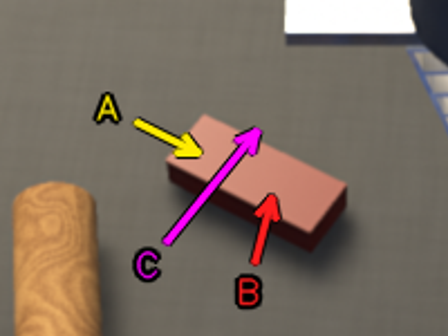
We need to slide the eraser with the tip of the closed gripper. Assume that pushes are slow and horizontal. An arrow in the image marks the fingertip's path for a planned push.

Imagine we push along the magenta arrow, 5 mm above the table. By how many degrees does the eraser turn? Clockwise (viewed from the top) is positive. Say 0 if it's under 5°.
56

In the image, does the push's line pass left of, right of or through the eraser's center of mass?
Left of it

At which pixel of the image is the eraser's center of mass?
(256, 183)

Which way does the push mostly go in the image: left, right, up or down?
up
